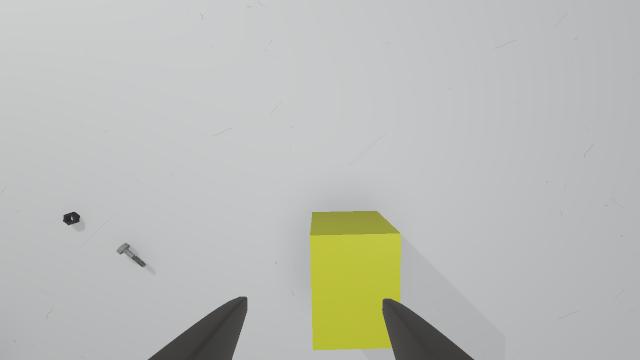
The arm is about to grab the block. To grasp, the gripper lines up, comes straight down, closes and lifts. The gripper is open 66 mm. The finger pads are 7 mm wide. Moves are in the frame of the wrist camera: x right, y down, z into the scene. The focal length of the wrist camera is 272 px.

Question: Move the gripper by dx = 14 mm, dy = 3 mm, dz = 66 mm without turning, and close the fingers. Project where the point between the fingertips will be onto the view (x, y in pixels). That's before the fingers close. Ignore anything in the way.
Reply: [335, 267]

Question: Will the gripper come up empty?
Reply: Yes.

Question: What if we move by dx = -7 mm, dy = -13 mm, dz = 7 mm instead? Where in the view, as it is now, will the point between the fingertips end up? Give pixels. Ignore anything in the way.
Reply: [302, 273]

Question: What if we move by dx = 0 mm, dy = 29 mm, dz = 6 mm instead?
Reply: [315, 355]

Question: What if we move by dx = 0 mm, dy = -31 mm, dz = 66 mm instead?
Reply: [316, 220]

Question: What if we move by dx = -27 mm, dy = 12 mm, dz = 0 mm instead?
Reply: [260, 328]
